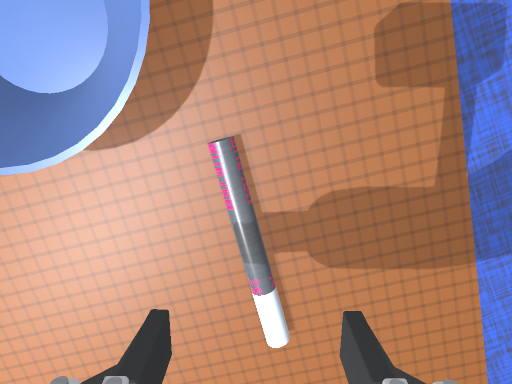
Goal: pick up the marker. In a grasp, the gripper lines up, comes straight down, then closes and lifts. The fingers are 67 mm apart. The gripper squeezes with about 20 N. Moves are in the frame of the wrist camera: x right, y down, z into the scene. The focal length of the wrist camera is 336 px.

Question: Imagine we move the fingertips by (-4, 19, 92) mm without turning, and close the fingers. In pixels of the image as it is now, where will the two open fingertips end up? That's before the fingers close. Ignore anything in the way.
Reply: (199, 303) and (299, 304)

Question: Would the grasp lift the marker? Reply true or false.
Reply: true
